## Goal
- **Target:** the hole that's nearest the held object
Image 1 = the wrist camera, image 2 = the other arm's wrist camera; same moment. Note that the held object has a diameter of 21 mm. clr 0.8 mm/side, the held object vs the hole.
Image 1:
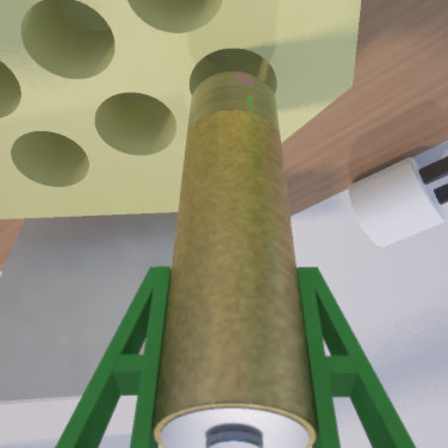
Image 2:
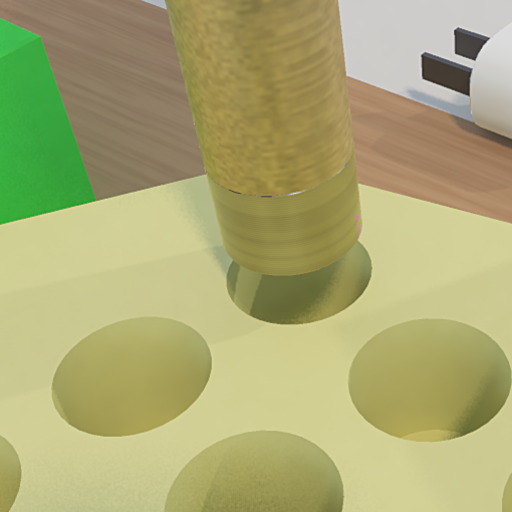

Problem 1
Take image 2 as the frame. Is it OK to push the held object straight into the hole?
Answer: Yes. It's lined up and straight, so guide it straight in.
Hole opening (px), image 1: x=232, y=85
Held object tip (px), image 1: x=233, y=106
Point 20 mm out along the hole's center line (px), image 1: x=233, y=137
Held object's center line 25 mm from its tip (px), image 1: x=233, y=181
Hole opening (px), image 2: x=299, y=272
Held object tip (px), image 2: x=292, y=229
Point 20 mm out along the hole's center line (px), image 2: x=281, y=168
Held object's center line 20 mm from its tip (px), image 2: x=272, y=116
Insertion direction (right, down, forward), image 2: [0.06, 0.71, 0.70]
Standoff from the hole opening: 9 mm
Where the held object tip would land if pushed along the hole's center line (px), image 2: x=299, y=272
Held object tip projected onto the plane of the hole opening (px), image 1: x=233, y=86
